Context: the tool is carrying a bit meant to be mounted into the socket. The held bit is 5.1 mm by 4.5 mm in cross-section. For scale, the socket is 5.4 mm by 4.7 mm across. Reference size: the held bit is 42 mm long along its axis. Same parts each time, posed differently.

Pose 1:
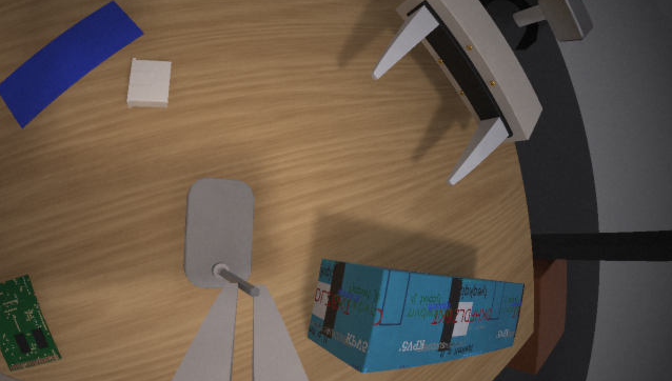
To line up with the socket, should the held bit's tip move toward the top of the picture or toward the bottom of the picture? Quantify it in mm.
Down, 0.1 mm

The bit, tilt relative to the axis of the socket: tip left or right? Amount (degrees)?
Left, 6.8°
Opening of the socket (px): (221, 271)

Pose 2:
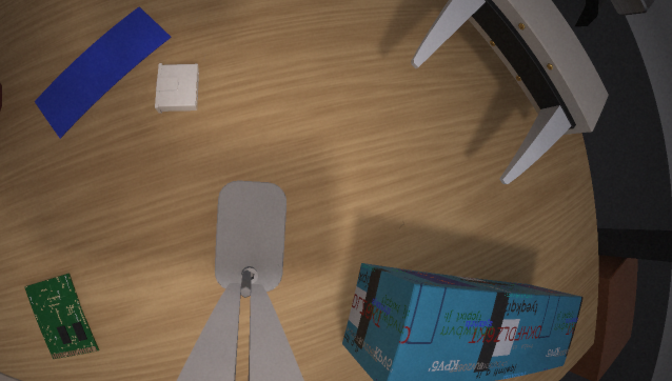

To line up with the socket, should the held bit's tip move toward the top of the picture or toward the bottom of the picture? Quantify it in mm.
Down, 1.5 mm

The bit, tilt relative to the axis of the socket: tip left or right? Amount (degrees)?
Right, 3.0°
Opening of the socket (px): (249, 276)
